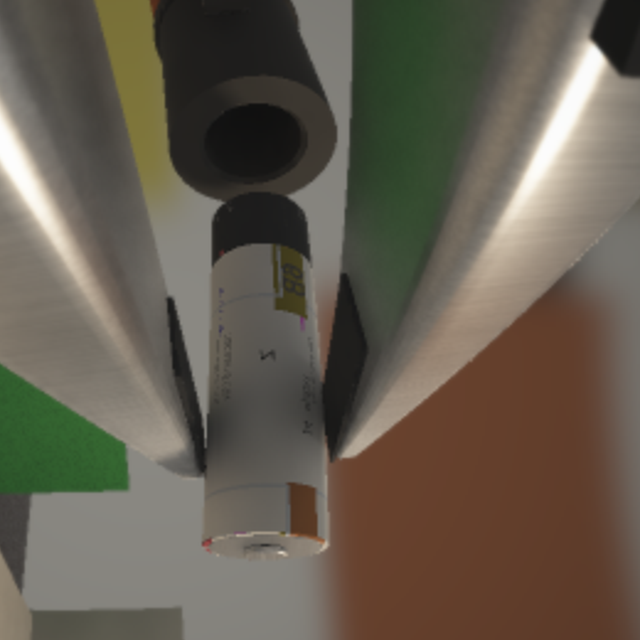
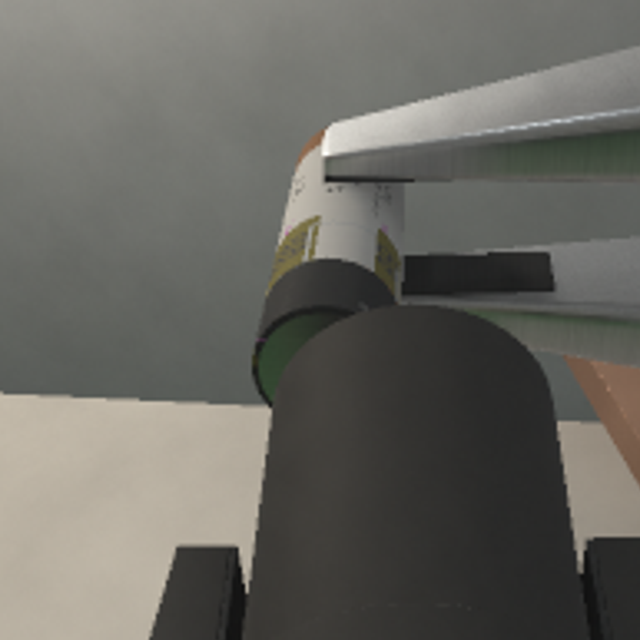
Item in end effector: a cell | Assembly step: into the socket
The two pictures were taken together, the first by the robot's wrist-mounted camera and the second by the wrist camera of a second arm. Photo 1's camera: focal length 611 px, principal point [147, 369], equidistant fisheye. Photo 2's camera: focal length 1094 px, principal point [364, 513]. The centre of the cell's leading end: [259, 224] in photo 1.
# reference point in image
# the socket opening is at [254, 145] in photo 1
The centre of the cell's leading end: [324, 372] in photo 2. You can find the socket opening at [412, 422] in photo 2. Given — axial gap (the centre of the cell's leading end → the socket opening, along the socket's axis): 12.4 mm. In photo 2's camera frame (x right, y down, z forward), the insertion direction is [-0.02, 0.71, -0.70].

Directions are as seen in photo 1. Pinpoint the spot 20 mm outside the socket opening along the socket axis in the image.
[268, 210]

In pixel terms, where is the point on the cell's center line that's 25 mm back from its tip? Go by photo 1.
[263, 318]

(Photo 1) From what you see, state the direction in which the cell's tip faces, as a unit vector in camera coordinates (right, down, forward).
[0.07, -0.87, 0.48]

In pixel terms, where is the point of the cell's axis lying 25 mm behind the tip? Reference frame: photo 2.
[336, 288]

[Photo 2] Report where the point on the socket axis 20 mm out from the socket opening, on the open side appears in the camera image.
[411, 332]

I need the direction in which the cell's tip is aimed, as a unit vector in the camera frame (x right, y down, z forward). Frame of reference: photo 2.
[-0.04, 0.63, -0.77]

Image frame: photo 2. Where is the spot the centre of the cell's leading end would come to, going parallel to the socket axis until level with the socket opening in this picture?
[320, 429]

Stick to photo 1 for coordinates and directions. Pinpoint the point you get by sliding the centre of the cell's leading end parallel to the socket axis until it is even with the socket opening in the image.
[252, 185]

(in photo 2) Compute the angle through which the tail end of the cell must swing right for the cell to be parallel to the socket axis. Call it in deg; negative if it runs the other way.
-1

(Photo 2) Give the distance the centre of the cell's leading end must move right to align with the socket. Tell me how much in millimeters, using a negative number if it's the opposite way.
12.2

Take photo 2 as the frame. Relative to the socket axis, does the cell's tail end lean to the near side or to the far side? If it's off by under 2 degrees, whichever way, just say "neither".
far side

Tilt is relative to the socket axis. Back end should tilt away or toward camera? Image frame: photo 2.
toward

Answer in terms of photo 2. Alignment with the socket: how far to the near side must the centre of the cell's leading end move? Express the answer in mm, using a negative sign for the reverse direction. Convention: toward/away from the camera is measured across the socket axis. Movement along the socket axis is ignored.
1.9

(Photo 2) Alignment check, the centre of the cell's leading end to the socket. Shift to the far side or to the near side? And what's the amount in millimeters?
1.9 mm to the near side
